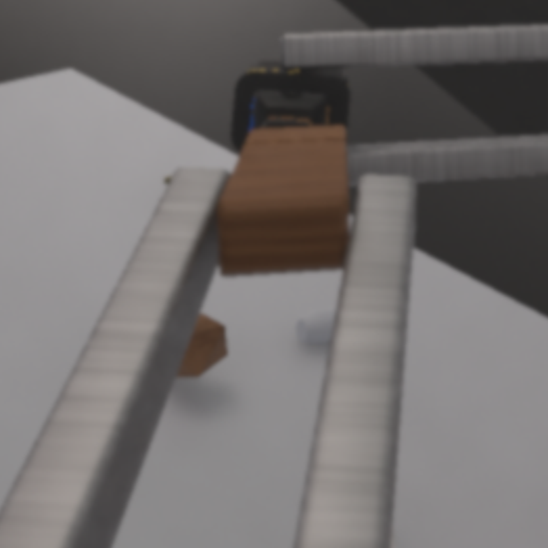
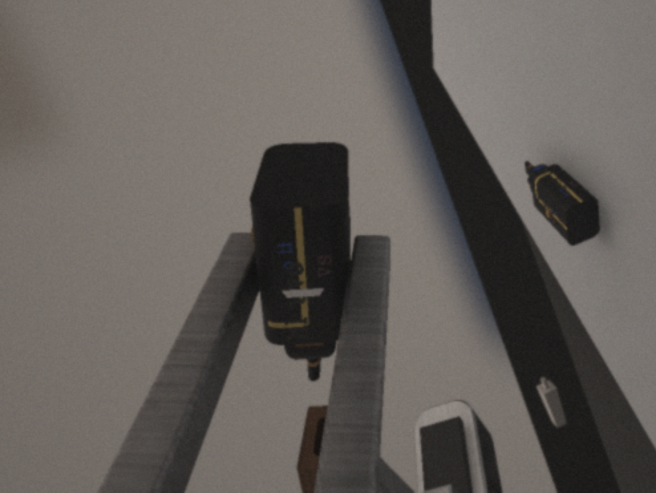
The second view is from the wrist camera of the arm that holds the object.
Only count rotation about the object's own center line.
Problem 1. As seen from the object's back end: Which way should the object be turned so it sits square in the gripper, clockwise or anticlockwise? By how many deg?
6 deg clockwise
